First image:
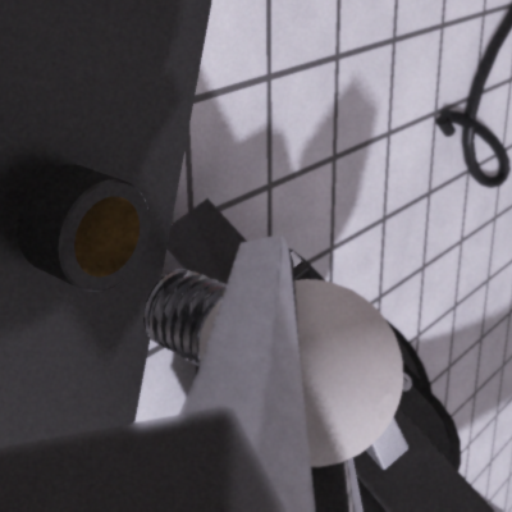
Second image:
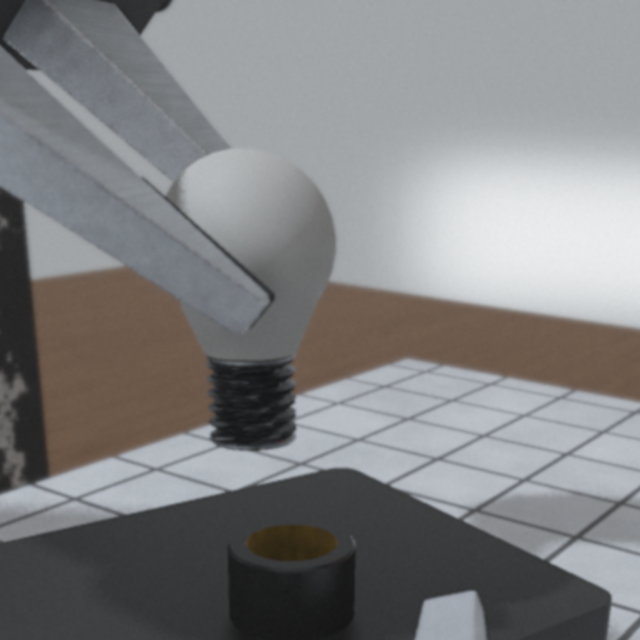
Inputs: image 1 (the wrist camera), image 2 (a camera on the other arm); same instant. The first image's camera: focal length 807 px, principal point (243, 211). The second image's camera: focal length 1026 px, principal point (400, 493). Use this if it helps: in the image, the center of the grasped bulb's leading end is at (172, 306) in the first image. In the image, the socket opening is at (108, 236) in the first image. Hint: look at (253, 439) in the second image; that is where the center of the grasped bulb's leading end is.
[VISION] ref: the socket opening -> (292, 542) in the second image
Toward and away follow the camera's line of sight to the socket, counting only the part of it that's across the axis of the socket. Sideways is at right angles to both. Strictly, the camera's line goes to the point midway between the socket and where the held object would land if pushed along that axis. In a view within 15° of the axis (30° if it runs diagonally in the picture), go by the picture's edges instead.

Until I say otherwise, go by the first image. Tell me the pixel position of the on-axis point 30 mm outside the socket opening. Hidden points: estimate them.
(252, 296)
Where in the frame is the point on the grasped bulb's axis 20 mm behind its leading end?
(274, 354)
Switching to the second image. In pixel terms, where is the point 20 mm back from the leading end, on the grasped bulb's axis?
(248, 289)
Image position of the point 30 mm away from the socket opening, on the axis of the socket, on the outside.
(291, 336)
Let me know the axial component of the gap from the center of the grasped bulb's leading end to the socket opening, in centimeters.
1.6
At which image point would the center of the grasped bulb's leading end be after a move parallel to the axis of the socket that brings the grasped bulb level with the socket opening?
(255, 551)
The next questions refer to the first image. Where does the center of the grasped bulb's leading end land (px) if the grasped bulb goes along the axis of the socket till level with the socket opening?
(100, 272)
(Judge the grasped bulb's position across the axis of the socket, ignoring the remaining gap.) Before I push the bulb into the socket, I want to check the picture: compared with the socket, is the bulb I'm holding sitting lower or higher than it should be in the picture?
lower
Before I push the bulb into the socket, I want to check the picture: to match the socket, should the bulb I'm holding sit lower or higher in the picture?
higher
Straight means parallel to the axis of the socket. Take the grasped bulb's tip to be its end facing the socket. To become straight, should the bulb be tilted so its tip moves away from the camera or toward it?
It should be tilted so its tip moves toward the camera.
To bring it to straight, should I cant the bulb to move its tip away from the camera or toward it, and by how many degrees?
Tip toward the camera, 3°
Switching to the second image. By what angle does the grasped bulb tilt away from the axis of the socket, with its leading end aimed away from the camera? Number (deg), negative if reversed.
-3
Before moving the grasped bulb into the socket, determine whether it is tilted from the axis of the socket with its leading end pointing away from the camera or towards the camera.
Towards
